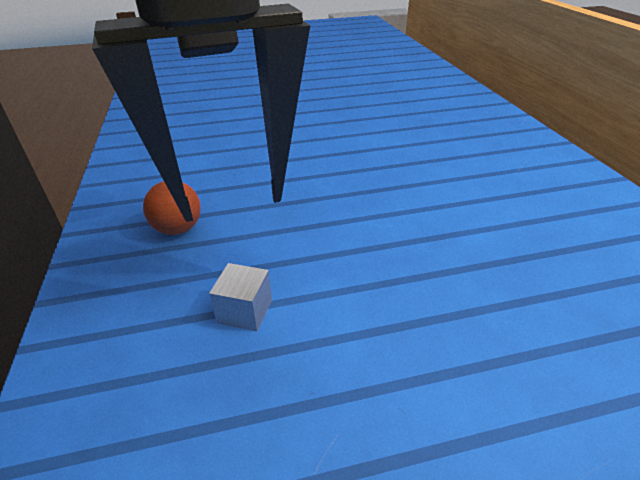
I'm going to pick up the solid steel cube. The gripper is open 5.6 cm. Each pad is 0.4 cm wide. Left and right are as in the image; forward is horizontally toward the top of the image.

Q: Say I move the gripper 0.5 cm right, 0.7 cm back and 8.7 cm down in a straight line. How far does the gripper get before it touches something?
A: About 7.7 cm
